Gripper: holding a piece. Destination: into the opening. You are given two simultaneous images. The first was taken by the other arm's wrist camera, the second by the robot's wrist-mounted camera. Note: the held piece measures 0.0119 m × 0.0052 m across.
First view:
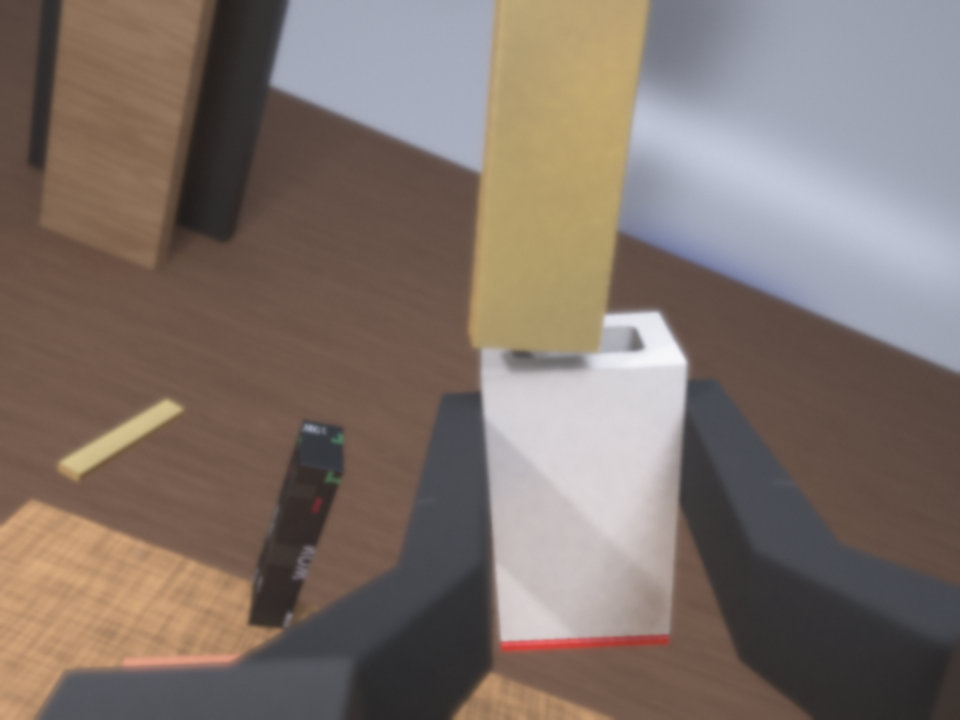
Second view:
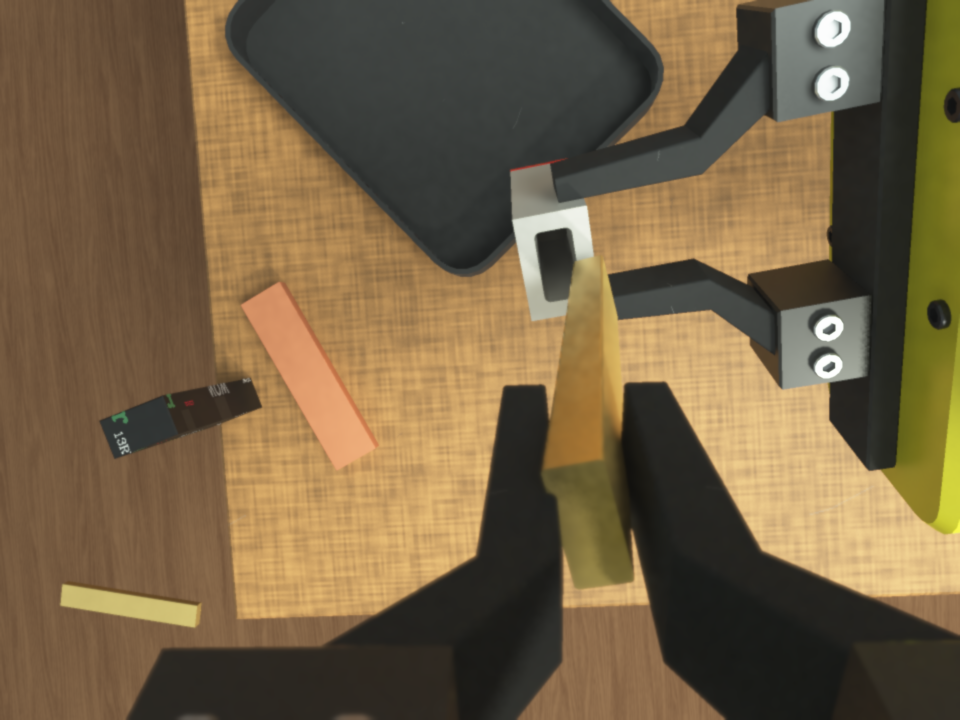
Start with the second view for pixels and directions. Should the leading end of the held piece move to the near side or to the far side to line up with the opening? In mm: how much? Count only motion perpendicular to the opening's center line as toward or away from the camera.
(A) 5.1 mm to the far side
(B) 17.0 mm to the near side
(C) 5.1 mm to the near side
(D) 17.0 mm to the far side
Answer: C
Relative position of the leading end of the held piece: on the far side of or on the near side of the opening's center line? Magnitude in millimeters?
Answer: far side, 5.1 mm
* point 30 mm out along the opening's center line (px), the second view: [572, 340]
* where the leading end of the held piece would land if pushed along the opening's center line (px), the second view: [593, 284]
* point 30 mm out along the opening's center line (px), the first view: [572, 22]
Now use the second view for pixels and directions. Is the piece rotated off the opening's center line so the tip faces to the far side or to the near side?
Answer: far side
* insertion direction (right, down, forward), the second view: [0.03, -0.47, 0.88]
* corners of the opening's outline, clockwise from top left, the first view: [510, 331], [635, 324], [648, 351], [512, 359]
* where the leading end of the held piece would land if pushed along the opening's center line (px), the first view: [534, 368]
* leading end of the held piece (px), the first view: [532, 341]
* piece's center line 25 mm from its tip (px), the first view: [564, 56]
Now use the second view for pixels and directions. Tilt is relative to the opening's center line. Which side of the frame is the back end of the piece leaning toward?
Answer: Left
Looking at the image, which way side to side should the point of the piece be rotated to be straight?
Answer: Left
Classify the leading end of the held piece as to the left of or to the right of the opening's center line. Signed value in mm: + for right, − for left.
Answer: 5.4
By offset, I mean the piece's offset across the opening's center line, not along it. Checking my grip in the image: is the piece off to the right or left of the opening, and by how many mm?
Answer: Right, 5.4 mm
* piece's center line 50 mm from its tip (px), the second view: [592, 406]
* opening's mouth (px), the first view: [576, 341]
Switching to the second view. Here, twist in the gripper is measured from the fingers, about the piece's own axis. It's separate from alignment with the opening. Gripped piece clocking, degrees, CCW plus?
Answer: +14.0°
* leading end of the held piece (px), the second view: [595, 290]
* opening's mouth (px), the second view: [558, 265]
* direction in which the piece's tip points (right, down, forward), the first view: [-0.08, 0.93, 0.35]
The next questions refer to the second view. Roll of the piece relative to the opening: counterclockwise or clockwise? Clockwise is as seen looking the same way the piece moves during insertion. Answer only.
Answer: counterclockwise
